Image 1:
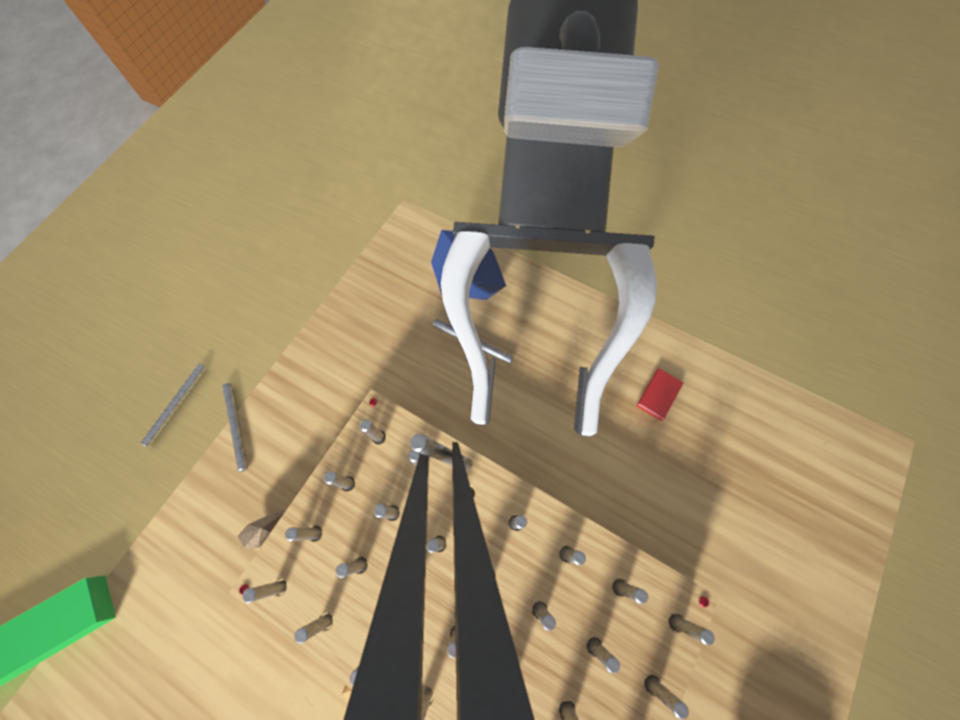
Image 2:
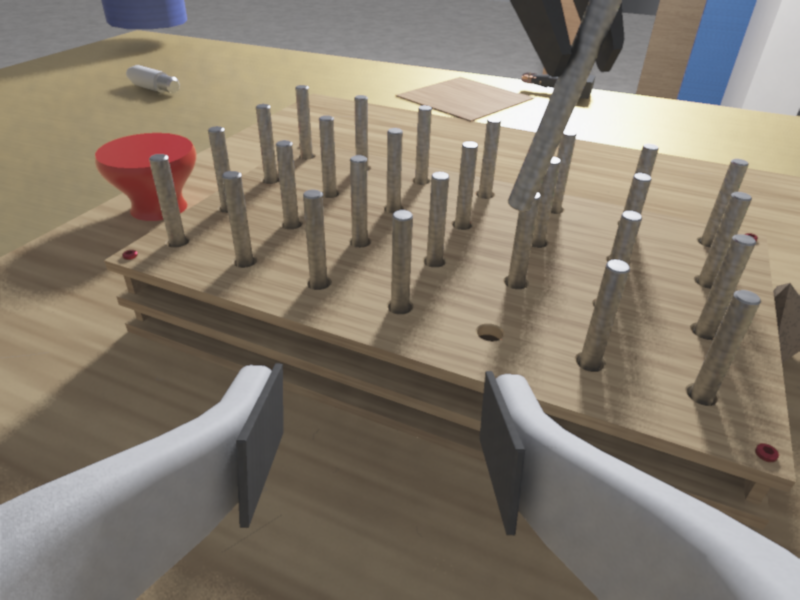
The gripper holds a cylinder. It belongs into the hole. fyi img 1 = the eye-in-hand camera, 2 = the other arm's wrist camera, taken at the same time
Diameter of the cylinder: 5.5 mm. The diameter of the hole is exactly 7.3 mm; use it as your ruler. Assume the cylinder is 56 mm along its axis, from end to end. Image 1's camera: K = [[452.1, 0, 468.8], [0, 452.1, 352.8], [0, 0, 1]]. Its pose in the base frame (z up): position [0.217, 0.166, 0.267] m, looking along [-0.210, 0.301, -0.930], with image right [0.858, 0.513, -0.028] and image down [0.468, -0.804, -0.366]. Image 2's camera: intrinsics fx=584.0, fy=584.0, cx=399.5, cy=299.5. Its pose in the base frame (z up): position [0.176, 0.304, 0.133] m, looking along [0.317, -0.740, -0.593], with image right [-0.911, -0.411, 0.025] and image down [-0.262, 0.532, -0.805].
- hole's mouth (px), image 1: (468, 492)
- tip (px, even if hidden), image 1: (466, 464)
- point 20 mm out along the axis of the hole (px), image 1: (466, 489)
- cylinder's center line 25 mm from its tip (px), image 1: (448, 456)
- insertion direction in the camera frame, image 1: [0.03, 0.37, 0.93]
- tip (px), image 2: (518, 206)
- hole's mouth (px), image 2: (490, 332)
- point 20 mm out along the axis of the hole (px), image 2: (499, 272)
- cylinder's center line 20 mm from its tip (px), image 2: (554, 120)
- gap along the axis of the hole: 43.1 mm
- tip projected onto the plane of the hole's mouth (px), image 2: (494, 351)
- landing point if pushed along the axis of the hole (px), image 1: (469, 476)

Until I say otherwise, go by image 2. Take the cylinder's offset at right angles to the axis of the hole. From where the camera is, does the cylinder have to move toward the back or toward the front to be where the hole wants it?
back

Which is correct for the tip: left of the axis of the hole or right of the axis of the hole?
right

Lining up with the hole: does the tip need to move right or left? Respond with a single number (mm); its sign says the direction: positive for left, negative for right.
2.0

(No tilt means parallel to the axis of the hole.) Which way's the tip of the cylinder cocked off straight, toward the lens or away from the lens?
Toward

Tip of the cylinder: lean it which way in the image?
Right

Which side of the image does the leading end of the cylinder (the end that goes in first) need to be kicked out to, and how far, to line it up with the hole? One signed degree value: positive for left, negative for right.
-13°
